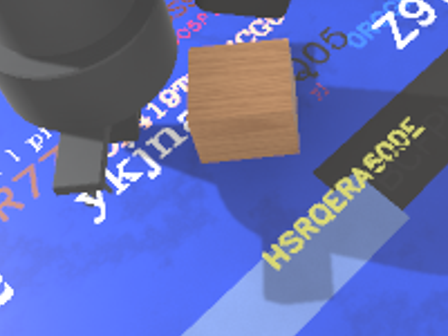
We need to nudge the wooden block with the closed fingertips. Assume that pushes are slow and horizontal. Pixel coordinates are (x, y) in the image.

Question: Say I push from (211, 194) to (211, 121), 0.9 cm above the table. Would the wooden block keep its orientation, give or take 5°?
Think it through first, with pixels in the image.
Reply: In the image, it goes mostly up.
The center of mass is at (244, 101). Projected to the push's height, it's at (247, 111).
The push's line passes left of the center of mass.
Pushing up, left of the center of mass, turns it clockwise.
Answer: No.
